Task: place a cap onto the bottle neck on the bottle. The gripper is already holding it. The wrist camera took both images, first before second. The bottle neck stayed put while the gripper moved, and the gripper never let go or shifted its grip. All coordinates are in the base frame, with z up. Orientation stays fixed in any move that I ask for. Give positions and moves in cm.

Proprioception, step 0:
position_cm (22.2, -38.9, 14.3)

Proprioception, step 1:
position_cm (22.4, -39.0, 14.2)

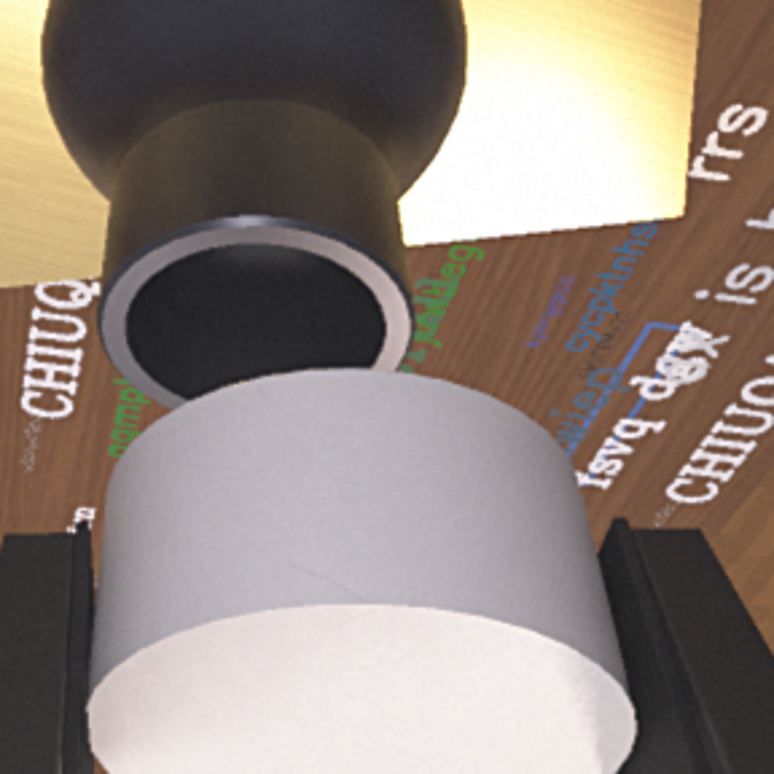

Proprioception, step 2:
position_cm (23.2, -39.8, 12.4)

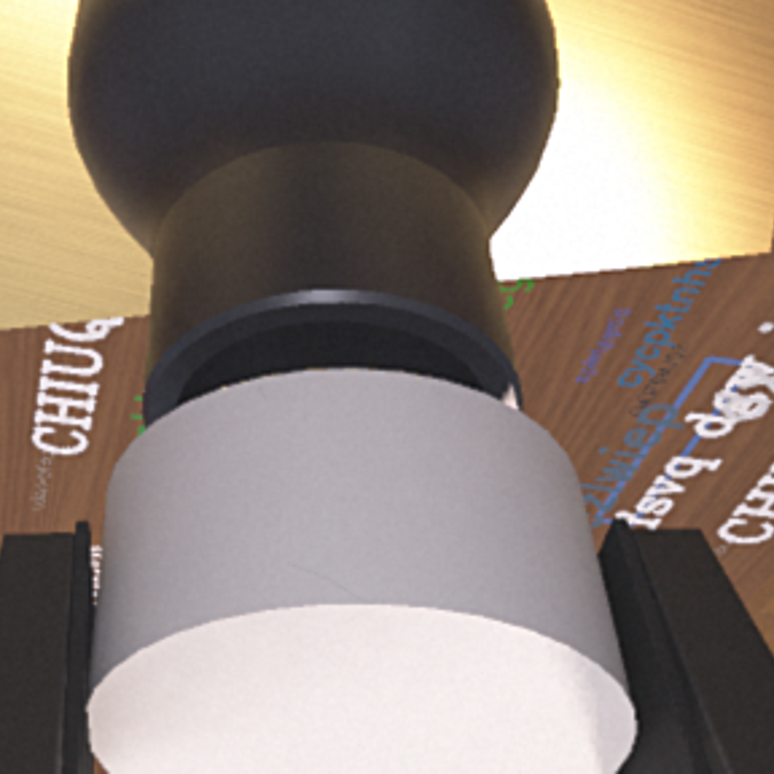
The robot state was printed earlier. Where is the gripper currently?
(23.2, -39.8, 12.4)
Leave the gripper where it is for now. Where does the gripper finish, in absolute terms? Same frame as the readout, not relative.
(23.2, -39.8, 12.4)
